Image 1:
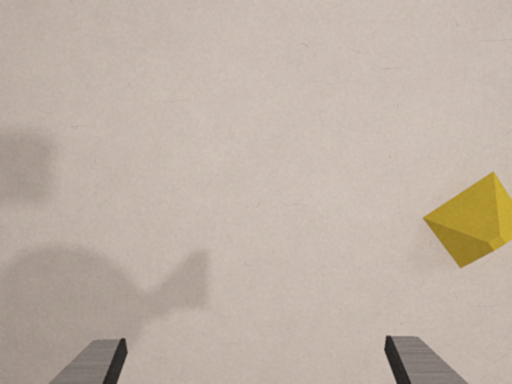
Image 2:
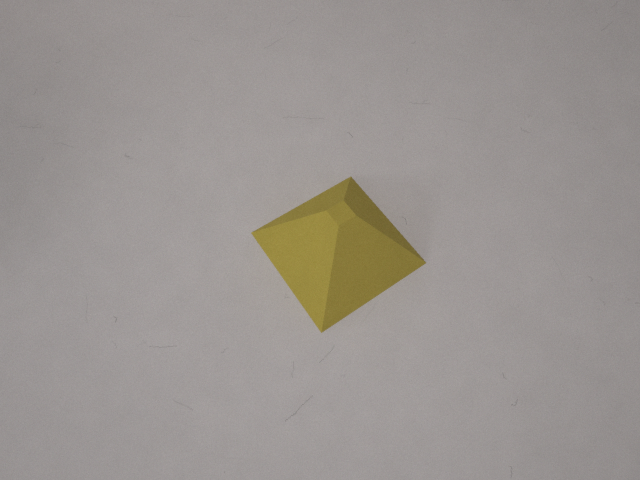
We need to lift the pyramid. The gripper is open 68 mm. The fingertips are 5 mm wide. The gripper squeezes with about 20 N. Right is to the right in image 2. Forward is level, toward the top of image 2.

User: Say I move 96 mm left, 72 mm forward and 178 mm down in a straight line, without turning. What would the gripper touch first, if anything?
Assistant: The pyramid
